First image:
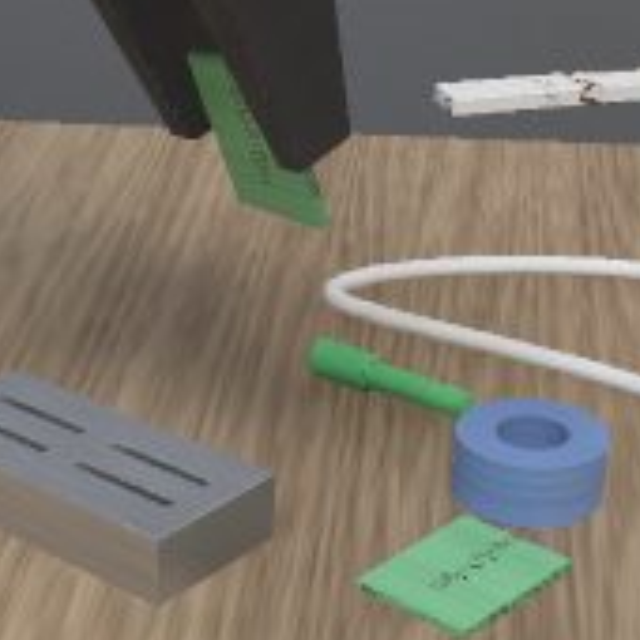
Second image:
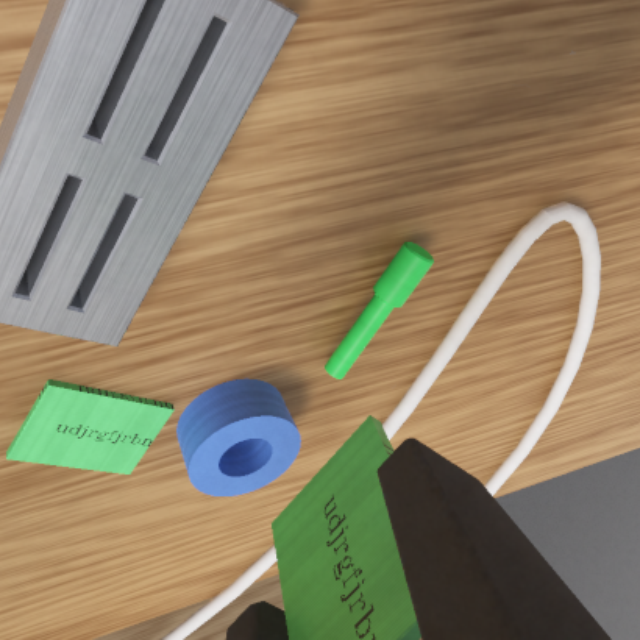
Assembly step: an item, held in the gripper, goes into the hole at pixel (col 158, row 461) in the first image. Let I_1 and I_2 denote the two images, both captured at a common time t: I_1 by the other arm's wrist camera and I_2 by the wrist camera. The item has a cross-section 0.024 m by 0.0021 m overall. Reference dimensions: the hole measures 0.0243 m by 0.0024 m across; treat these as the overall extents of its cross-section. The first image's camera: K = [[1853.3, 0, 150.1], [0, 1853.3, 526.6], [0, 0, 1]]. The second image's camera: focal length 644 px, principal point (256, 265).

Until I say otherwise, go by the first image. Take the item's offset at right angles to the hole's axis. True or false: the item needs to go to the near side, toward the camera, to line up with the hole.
True
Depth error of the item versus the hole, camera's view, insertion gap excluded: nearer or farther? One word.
farther
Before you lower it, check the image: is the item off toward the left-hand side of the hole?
No
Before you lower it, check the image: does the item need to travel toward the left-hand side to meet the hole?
Yes
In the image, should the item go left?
Yes
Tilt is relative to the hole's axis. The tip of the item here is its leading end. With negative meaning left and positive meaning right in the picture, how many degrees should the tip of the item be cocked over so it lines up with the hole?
-17.7°
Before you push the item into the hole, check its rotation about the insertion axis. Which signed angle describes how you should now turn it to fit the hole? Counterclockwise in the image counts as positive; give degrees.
+9.8°
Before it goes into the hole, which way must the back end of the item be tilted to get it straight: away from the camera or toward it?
The back end must be tilted 10.3° away from the camera.
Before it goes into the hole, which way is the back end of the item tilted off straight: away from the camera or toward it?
The back end is tilted 10.3° toward the camera.
